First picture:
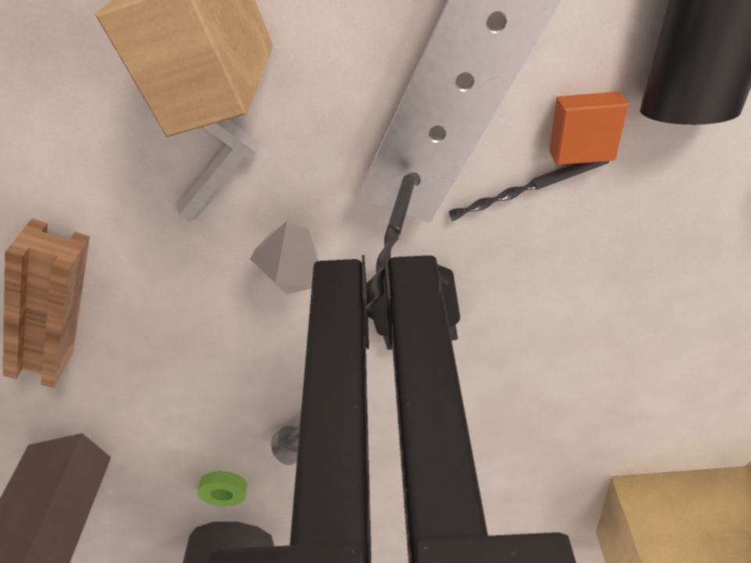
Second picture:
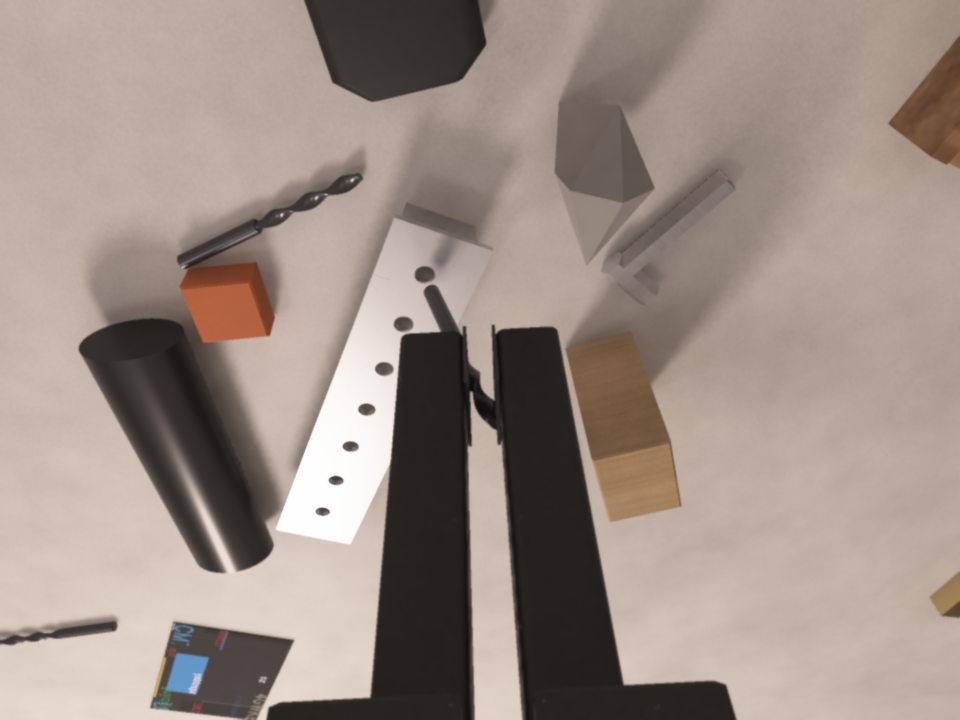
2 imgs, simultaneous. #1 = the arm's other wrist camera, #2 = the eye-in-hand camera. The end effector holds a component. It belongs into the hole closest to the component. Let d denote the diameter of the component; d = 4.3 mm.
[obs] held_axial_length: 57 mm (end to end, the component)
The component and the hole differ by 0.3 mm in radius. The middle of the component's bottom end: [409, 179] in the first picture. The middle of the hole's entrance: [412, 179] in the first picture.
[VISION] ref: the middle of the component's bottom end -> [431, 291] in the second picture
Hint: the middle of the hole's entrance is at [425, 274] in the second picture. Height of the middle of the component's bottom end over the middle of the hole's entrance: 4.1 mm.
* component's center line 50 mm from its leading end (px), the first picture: [375, 293]
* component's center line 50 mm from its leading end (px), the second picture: [484, 402]
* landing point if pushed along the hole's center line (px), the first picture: [408, 173]
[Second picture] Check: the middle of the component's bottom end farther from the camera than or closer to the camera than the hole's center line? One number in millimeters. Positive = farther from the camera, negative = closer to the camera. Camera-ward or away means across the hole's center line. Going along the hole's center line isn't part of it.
2.4
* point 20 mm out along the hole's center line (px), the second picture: [424, 319]
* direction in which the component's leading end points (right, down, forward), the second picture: [-0.28, -0.54, 0.79]
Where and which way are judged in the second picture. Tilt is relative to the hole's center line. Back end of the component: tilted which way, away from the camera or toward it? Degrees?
Toward the camera, 6°
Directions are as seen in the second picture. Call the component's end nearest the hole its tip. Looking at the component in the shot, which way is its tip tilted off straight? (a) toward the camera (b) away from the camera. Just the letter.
b
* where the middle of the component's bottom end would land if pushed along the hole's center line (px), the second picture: [430, 282]
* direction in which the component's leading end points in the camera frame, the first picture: [0.22, -0.71, 0.67]
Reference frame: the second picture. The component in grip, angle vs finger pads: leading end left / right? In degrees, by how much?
left, 14°
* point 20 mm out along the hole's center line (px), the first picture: [416, 214]
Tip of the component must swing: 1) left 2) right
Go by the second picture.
2
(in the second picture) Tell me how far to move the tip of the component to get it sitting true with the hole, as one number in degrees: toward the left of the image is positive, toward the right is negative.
-13°
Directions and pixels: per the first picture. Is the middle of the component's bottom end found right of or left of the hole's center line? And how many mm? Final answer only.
left, 1.1 mm
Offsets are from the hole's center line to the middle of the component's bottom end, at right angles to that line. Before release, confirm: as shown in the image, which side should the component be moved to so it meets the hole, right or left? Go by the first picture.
Right
